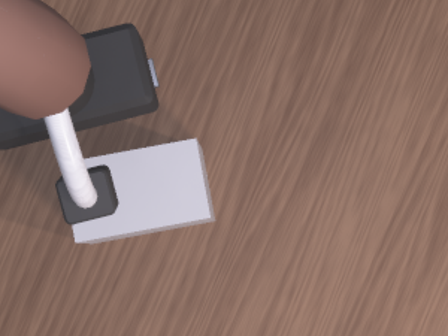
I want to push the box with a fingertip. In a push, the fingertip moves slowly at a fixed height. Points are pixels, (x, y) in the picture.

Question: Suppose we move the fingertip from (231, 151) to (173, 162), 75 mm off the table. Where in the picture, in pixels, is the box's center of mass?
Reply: (141, 193)

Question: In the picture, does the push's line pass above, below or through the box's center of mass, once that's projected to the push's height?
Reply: Above it

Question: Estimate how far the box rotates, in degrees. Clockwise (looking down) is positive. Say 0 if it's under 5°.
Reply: -9
